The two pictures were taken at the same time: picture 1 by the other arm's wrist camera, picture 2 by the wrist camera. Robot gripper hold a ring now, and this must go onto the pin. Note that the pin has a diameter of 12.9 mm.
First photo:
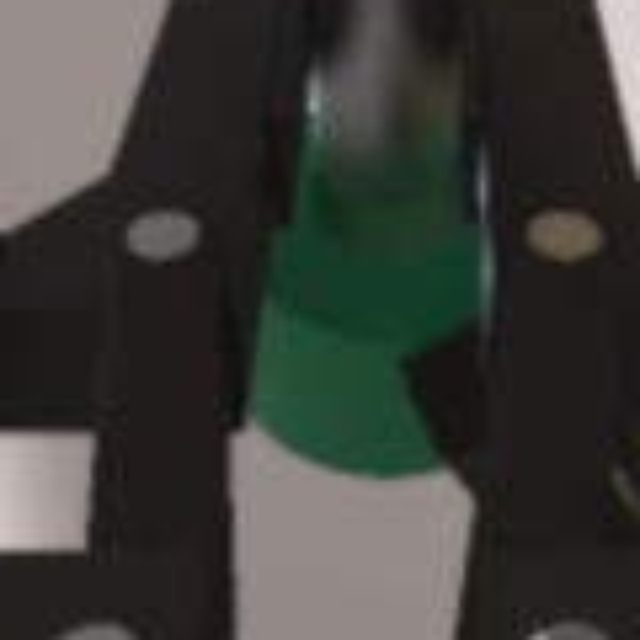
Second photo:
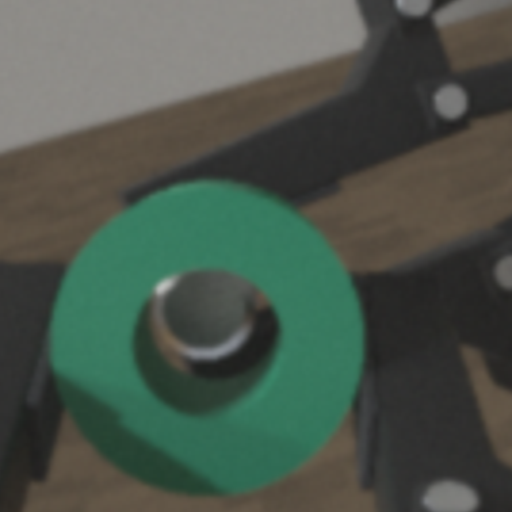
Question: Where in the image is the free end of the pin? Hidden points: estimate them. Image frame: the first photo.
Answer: (385, 160)
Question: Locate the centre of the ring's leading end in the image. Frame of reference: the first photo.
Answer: (393, 190)
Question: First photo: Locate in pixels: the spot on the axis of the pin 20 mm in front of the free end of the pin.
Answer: (385, 285)
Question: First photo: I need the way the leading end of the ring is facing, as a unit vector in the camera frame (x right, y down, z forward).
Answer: [0.05, -0.77, -0.64]
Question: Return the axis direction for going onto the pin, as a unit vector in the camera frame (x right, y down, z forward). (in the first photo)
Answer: [0.02, -0.74, -0.67]
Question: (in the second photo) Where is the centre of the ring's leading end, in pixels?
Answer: (215, 315)
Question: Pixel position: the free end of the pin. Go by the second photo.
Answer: (203, 310)
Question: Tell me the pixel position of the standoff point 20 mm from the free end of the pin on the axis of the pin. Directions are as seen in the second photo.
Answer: (190, 342)
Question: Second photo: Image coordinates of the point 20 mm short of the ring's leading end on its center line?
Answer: (208, 341)
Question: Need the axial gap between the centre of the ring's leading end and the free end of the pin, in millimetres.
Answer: 3 mm
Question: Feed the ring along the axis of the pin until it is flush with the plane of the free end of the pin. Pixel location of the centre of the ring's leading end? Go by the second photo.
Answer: (216, 311)
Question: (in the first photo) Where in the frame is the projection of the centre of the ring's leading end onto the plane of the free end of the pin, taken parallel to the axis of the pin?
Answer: (393, 173)
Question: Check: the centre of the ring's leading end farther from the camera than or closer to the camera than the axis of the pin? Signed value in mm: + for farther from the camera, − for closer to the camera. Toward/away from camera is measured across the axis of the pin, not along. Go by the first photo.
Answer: -1
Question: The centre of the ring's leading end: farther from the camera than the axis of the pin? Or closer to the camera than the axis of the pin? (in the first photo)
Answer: Closer
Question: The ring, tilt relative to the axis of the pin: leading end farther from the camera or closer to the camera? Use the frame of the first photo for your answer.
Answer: Farther
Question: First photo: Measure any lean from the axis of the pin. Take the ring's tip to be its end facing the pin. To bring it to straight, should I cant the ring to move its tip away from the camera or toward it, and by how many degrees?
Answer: Tip toward the camera, 2°
